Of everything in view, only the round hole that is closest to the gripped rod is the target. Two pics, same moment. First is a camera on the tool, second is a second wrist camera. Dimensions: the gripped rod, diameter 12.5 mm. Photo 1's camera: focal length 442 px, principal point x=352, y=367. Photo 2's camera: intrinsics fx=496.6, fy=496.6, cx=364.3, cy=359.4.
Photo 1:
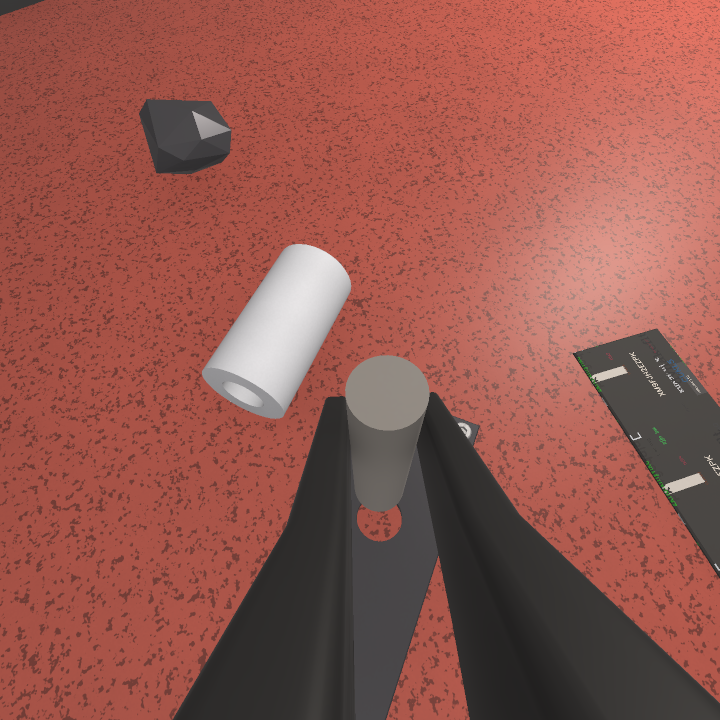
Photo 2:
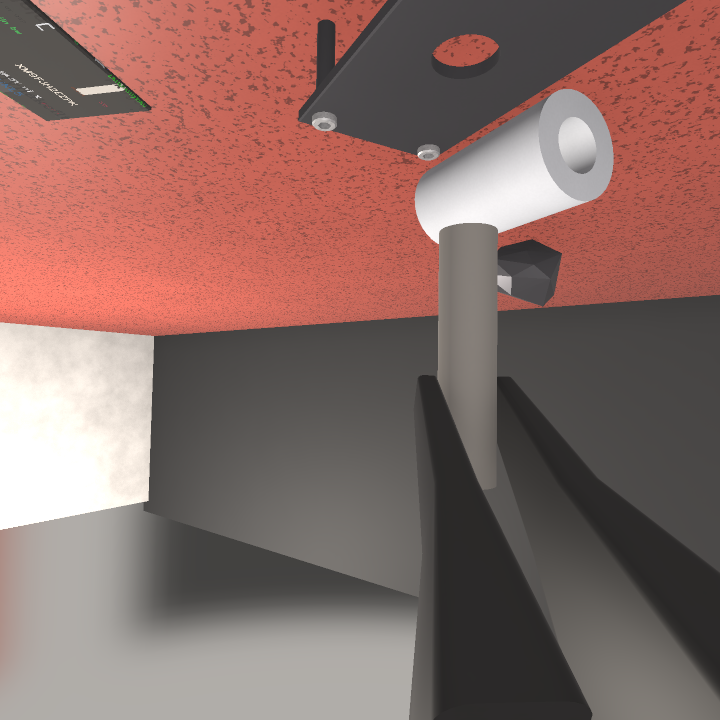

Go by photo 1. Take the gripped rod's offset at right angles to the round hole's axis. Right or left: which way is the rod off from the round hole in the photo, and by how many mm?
Left, 1.0 mm

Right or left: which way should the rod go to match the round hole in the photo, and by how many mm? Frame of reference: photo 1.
Right, 1.0 mm

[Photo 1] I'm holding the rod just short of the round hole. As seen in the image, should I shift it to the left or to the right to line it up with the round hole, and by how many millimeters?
To the right, 1.0 mm
